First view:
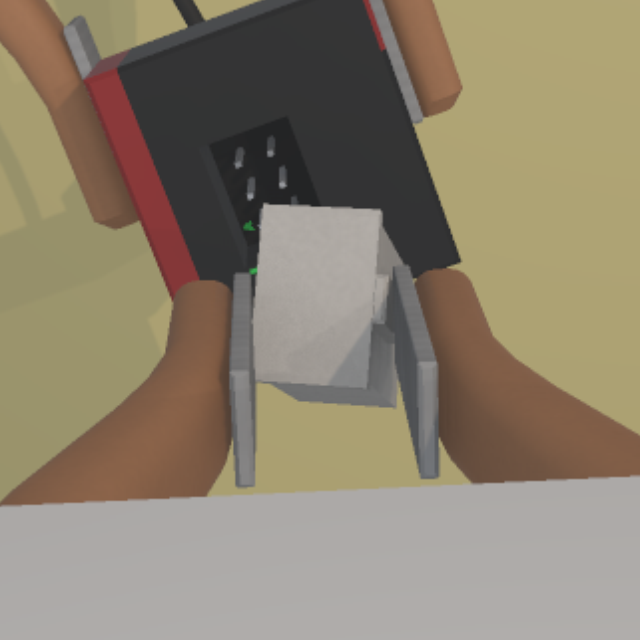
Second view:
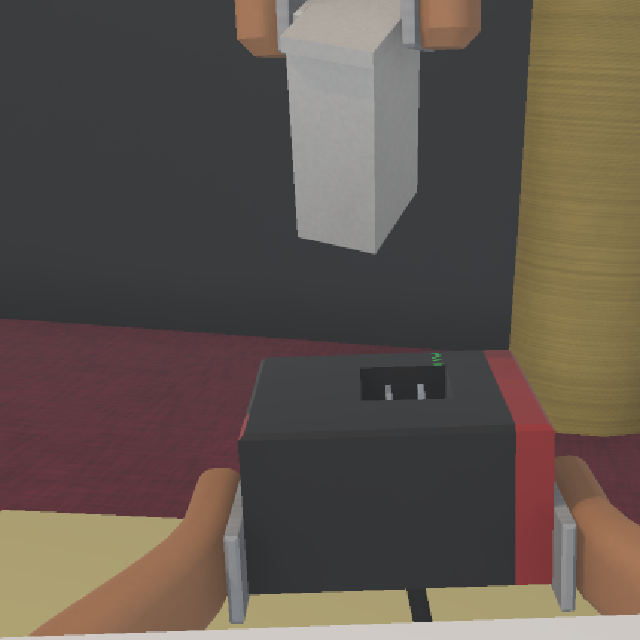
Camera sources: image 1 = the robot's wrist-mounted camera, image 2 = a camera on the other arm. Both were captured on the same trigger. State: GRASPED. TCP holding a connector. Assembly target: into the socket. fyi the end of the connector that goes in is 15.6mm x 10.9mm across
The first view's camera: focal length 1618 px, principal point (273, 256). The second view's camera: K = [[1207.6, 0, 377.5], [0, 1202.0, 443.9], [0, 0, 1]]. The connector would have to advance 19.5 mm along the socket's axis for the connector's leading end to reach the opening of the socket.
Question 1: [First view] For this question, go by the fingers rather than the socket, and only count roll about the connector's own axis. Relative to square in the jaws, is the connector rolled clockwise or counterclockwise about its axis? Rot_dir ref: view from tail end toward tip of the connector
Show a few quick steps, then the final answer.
Across its tip, its midline runs from (347, 404) to (358, 267)
Square in the fingers, that would run from (357, 405) to (349, 267)
So it's rolled about 8° clockwise
=> Clockwise
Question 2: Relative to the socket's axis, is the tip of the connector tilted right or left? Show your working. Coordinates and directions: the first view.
Tip at (353, 335)
20 mm back along its center line: (326, 308)
If it were straight, that would be at (360, 394)
The difference has a component of 33.7 px left
At about 10.04 px/mm, that's 33.7 / 10.04 = 3.4 mm
Its tail end leans asin(3.4 / 20) = 10° that way, so its tip points right
=> Right
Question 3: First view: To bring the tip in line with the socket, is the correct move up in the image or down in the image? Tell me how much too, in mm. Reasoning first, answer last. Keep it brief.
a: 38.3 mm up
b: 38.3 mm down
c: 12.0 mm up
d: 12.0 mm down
Tip at (353, 335), socket at (266, 193)
Gap along the axis ≈ 19.5 mm
Pushed straight in, it lands at (347, 288)
Its miss has a component of 95.3 px down in the image
Scale that way ≈ 7.91 px/mm
Offset = 95.3 / 7.91 = 12.0 mm
=> c
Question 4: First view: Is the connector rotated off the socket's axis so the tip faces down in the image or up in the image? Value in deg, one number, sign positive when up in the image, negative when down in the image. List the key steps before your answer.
Tip at (353, 335)
20 mm back along its center line: (326, 308)
If it were straight, that would be at (360, 394)
The difference has a component of 80.1 px up in the image
At about 9.54 px/mm, that's 80.1 / 9.54 = 8.4 mm
Its tail end leans asin(8.4 / 20) = 25° that way, so its tip points down in the image
=> -25
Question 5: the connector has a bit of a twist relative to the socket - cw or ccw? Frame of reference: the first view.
cw
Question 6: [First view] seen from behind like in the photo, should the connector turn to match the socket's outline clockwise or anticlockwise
anticlockwise
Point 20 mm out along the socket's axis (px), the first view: (263, 231)
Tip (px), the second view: (358, 215)
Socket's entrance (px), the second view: (405, 382)
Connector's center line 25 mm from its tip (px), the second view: (355, 39)
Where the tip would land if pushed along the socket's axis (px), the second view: (363, 356)
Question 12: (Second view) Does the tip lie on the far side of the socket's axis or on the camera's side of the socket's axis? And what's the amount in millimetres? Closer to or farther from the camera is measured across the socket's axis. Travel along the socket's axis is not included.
Far side, 14.7 mm
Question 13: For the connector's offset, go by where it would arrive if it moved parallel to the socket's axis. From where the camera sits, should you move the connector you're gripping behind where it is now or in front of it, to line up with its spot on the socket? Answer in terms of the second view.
In front
